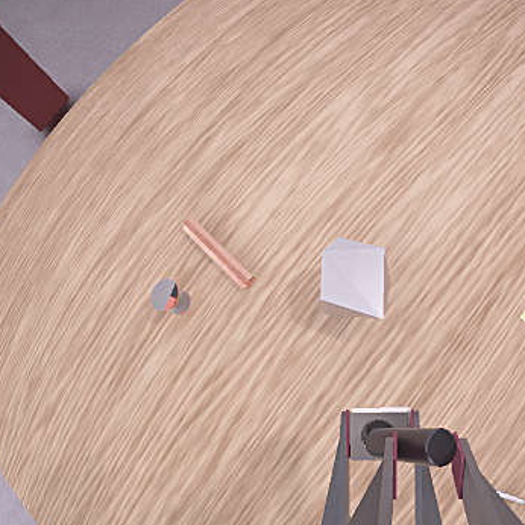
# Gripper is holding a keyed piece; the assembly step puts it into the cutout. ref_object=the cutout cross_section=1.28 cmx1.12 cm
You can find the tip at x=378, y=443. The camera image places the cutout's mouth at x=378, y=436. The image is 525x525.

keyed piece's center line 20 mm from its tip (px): x=410, y=445
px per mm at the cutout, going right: 2.9
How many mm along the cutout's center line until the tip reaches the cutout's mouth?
Unclear when looking along the axis: probably 0 to 13 mm. A side view would help.
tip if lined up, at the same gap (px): x=378, y=437
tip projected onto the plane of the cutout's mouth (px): x=379, y=442
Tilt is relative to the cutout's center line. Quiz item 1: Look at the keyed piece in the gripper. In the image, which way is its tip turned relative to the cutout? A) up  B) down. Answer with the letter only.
B
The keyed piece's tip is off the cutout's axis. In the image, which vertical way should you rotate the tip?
Up
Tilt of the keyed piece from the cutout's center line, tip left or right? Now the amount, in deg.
30 deg left
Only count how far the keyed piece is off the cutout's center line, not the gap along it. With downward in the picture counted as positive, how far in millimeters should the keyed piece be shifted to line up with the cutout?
-2.1 mm
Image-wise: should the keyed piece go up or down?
Up
